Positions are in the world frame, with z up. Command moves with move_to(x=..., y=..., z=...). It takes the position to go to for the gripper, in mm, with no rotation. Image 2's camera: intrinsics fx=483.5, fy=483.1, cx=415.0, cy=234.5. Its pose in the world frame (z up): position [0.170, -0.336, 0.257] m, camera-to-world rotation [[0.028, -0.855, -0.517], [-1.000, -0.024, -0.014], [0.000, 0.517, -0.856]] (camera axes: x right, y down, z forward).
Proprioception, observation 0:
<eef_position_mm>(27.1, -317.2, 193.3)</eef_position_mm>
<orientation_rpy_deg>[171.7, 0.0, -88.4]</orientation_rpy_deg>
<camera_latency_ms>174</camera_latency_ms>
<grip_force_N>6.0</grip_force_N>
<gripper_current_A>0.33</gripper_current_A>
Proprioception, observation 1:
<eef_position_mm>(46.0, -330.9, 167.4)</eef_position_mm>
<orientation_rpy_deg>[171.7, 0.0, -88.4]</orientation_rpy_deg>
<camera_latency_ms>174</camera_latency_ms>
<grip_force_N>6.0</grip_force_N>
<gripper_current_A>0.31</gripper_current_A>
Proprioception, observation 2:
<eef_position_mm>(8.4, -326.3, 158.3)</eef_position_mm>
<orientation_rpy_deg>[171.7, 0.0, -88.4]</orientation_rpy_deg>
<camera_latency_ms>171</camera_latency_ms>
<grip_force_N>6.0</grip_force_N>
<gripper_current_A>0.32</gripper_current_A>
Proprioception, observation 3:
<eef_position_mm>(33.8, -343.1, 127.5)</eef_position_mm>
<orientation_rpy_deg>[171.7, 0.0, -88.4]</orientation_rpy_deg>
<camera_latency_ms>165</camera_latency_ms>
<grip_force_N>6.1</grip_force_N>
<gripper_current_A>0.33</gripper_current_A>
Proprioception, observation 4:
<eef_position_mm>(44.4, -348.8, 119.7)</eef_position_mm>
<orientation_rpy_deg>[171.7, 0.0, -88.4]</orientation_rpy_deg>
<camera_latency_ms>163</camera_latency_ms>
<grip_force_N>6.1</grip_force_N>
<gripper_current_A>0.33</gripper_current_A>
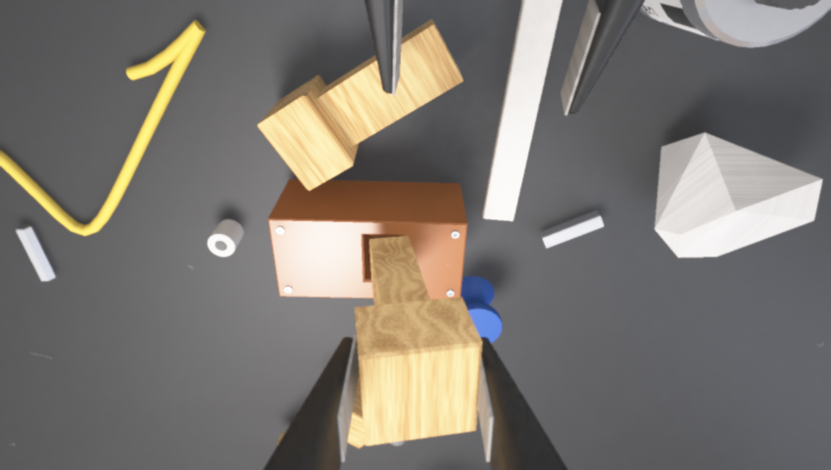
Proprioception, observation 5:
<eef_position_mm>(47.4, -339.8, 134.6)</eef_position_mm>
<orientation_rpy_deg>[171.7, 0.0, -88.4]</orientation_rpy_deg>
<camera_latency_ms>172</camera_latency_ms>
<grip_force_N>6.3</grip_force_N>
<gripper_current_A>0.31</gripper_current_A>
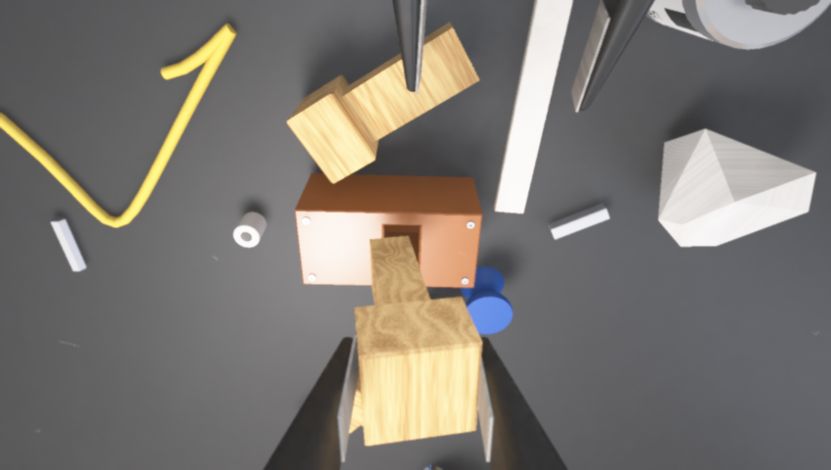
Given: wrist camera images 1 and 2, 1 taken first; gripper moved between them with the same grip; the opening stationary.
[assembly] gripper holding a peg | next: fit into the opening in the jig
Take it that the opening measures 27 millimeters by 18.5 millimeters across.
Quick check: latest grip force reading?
6.3 N
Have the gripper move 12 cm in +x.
move_to(x=167.4, y=-339.8, z=134.6)
